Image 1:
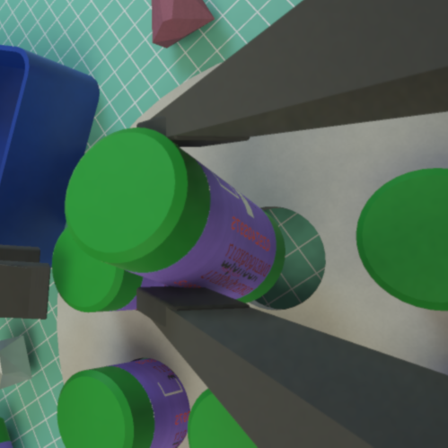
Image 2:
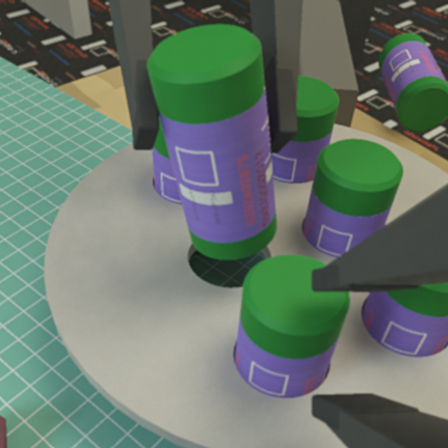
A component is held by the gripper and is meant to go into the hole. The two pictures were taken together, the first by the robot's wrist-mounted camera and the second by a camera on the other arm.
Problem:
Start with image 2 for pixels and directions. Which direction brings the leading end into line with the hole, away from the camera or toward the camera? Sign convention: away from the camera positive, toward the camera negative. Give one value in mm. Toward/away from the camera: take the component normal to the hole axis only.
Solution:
+4.7
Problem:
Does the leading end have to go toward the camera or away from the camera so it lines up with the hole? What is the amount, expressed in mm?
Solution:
Away, 4.7 mm
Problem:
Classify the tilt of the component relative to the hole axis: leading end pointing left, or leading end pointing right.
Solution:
Right
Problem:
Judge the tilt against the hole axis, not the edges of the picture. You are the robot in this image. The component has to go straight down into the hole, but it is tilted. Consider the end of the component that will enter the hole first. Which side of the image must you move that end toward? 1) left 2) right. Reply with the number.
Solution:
1
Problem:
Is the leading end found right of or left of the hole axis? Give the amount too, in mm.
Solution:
Right, 1.0 mm
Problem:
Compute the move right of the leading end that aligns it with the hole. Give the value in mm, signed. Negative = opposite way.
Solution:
-1.0
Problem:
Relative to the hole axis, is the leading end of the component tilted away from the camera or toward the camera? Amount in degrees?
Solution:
Toward, 0.3°
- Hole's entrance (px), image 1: (270, 257)
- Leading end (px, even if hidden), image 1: (233, 253)
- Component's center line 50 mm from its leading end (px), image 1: (160, 214)
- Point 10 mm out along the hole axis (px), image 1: (258, 256)
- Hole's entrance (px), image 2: (229, 256)
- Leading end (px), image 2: (234, 232)
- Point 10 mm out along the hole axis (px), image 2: (231, 239)
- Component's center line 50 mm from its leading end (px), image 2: (213, 114)
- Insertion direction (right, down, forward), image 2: [-0.04, 0.63, 0.77]
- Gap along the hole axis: 17.7 mm
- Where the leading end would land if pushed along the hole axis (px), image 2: (231, 265)
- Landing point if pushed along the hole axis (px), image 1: (257, 255)
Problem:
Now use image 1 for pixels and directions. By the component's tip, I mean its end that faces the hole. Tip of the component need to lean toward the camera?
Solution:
Yes
